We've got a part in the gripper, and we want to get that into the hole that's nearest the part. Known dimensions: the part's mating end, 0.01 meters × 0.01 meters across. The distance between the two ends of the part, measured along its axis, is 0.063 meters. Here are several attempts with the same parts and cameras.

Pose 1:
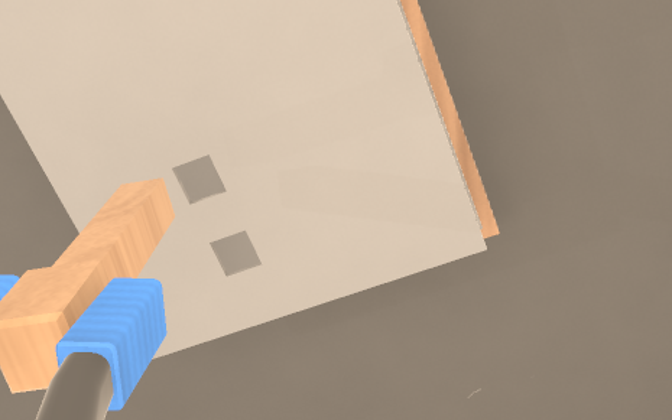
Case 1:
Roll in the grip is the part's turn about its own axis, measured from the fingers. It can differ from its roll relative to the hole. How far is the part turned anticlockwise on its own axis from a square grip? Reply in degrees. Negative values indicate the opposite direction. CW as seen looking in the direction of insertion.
10

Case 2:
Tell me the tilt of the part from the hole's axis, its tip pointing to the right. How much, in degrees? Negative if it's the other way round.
-1
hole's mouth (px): (199, 179)
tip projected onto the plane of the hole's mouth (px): (171, 174)

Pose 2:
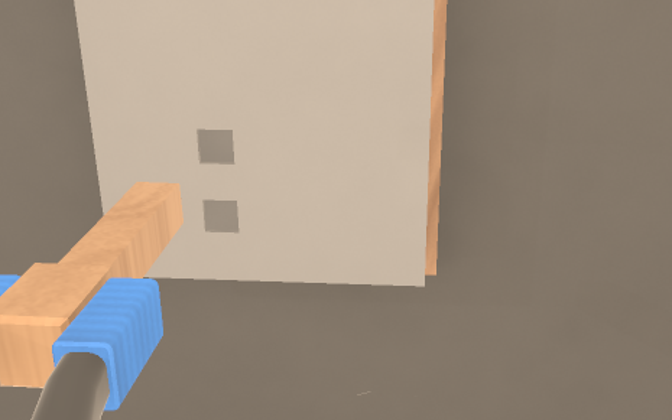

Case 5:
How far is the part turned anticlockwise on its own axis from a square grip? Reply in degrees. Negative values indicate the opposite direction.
0

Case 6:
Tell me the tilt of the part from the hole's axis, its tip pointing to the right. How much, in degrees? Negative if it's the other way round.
1
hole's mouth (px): (215, 147)
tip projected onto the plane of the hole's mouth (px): (215, 139)

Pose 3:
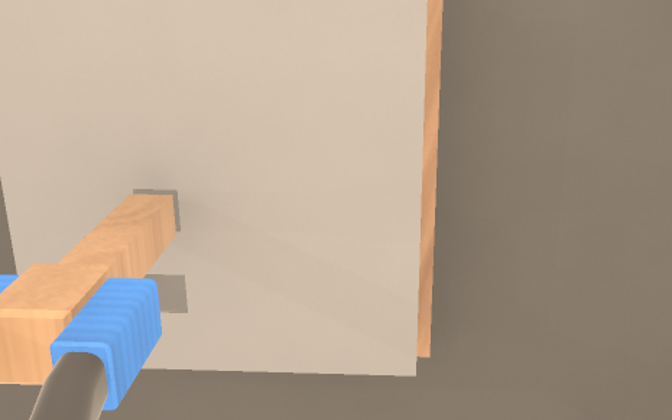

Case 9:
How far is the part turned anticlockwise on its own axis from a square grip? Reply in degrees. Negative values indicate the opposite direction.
0

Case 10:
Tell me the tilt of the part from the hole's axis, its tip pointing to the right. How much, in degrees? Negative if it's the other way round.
0
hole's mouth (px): (157, 210)
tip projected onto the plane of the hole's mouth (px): (157, 210)

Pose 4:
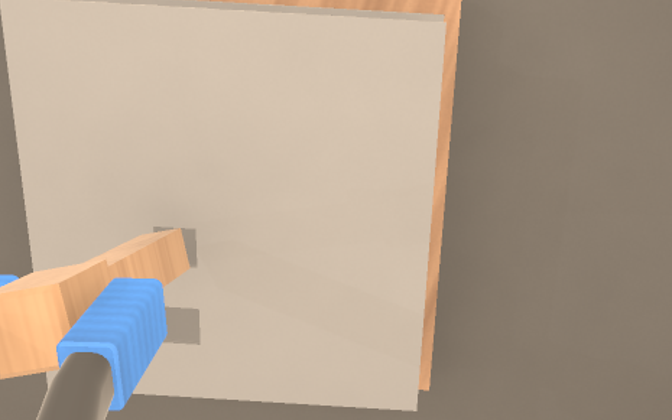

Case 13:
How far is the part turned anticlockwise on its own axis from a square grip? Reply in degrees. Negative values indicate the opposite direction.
12

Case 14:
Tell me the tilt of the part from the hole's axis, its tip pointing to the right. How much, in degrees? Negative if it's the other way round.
2
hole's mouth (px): (175, 247)
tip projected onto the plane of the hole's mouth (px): (175, 238)

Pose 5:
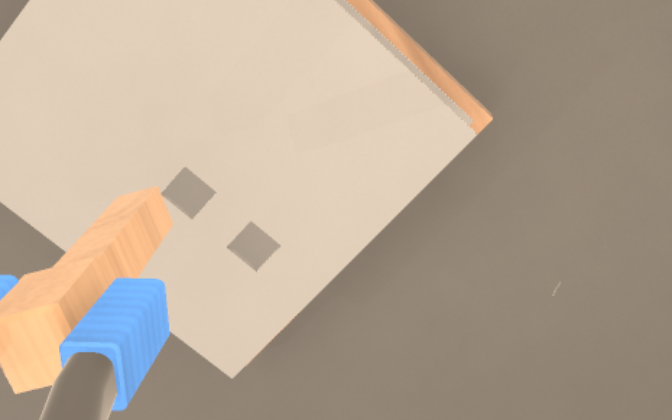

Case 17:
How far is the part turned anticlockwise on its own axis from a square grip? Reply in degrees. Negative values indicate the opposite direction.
16

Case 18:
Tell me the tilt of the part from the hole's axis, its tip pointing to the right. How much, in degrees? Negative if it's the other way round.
-2
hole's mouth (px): (188, 193)
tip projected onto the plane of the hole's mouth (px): (173, 181)

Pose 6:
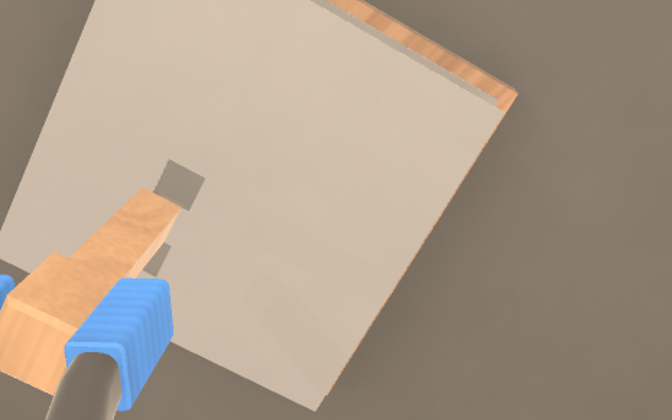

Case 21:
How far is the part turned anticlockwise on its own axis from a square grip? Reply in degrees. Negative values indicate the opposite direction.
-29

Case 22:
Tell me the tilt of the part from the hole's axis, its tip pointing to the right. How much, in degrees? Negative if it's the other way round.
0
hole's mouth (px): (178, 185)
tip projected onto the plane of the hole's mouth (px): (179, 186)

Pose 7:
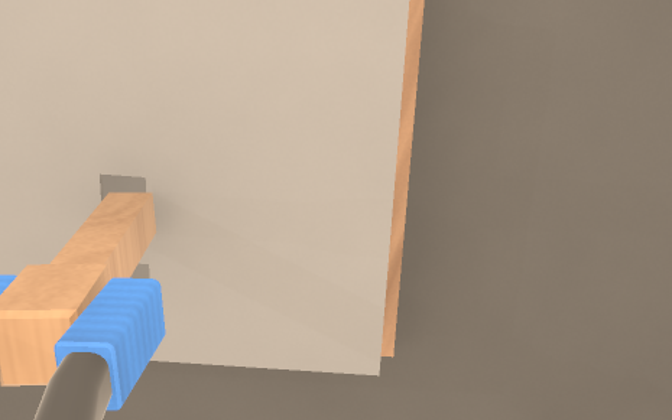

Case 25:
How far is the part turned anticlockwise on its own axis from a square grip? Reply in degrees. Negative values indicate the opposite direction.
0

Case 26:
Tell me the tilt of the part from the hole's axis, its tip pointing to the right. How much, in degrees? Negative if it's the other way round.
-4
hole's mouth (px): (123, 197)
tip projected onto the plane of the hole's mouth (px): (133, 212)

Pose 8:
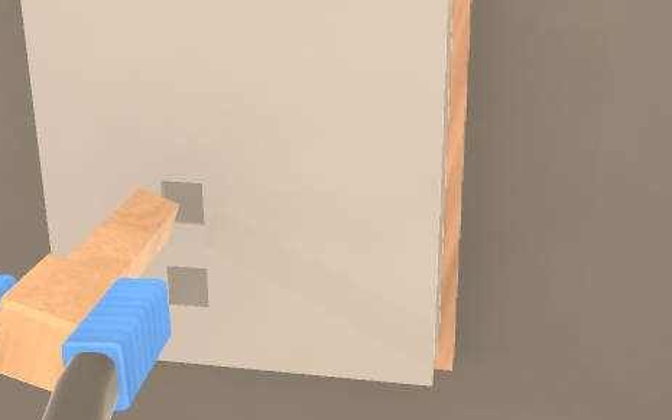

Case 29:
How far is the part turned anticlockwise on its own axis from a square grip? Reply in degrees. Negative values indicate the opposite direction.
-22

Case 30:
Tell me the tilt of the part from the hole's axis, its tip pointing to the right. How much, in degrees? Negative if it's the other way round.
-7
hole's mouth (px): (182, 203)
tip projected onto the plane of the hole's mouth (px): (168, 204)
